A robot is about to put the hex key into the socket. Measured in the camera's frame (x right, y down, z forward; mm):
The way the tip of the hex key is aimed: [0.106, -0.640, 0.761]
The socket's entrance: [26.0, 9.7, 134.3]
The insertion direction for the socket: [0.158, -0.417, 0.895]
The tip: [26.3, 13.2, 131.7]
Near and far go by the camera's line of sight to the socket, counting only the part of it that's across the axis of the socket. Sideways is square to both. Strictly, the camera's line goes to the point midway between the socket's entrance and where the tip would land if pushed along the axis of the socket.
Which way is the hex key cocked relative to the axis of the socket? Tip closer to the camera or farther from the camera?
closer
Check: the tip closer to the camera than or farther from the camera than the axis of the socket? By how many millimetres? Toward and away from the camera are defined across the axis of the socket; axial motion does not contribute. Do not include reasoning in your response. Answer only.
2.2 mm farther
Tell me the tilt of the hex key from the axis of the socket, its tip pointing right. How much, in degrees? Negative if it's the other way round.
-1
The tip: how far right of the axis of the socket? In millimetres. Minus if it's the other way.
+0.7
